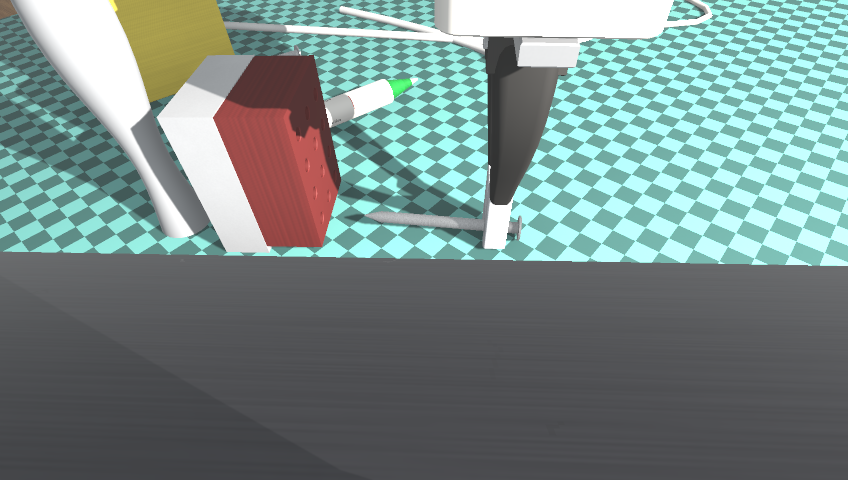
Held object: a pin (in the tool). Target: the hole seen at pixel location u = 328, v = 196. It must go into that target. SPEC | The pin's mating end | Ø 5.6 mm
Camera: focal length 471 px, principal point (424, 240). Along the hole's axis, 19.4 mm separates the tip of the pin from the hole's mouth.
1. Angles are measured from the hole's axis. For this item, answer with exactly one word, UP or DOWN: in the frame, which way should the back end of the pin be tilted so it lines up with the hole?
UP
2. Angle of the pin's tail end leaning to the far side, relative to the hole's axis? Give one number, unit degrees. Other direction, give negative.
-1
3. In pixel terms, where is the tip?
(364, 215)
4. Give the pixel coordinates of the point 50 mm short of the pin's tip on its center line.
(464, 223)
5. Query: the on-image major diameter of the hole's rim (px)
12 px
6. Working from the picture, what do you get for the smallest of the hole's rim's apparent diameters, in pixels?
3 px
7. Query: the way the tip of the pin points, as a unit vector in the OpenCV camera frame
[-0.99, -0.09, 0.09]
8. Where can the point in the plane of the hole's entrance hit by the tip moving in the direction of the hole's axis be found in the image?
(327, 214)
